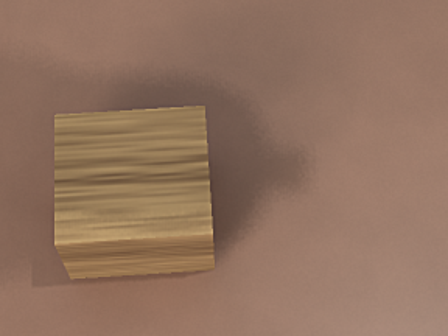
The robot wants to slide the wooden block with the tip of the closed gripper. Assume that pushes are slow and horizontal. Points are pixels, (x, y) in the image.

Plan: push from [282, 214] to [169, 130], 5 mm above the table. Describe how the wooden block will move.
It slides, and turns counterclockwise by about 35° (seen from above).
